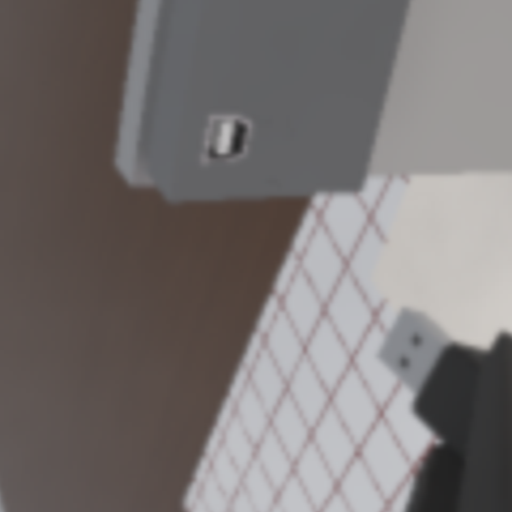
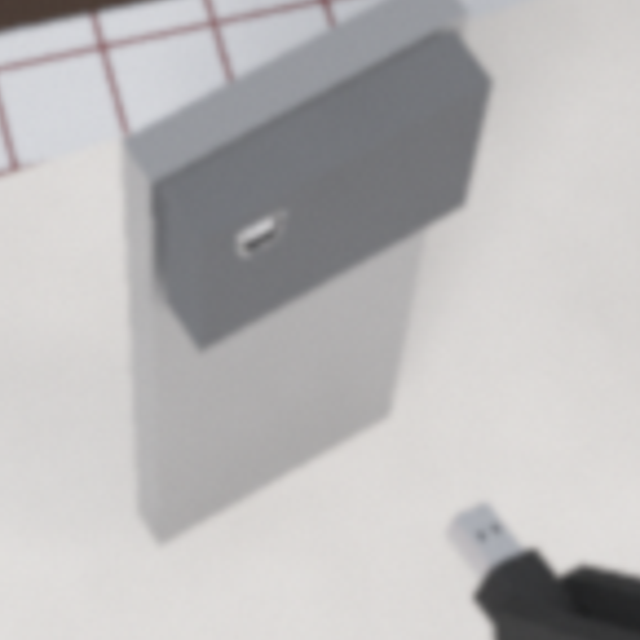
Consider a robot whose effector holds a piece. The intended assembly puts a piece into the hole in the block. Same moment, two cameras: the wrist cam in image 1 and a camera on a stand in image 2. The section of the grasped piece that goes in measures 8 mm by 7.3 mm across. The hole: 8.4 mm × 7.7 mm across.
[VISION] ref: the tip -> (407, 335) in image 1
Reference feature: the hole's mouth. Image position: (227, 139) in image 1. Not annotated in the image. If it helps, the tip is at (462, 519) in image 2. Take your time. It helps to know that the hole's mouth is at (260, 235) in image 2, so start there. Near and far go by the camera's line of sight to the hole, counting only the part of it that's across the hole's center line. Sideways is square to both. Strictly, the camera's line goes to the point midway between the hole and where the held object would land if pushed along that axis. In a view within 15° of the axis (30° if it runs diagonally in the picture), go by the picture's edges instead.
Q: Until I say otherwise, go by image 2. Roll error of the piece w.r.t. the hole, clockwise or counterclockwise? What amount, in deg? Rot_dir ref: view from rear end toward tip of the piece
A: Clockwise, 19.1 degrees
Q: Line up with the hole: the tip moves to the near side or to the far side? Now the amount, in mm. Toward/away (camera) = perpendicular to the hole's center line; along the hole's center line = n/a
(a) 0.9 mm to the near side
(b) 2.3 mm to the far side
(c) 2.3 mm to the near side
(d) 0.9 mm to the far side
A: b
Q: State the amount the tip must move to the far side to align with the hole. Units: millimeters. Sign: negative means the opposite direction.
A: +2.3
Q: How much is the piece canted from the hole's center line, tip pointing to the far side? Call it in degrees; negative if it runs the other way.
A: +0.9
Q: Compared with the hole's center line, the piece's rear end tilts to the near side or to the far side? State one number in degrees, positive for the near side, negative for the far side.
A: +0.9
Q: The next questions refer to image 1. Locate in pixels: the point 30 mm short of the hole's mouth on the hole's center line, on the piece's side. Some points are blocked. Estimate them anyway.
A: (298, 211)
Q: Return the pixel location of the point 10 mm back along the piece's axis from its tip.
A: (446, 373)
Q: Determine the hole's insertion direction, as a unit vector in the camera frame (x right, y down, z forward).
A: [-0.61, -0.46, 0.65]
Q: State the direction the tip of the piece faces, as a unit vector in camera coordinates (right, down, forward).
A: [-0.59, -0.43, 0.68]
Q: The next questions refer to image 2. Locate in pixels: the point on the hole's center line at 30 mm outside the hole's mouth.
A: (347, 360)
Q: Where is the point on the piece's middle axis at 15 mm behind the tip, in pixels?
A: (512, 584)
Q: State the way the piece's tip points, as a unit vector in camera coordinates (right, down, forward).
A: [-0.56, -0.79, 0.26]
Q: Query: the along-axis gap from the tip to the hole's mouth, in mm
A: 67.7 mm
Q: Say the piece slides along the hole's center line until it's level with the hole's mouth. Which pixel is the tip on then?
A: (260, 228)
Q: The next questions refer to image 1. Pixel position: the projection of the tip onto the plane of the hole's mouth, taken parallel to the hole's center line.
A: (216, 139)
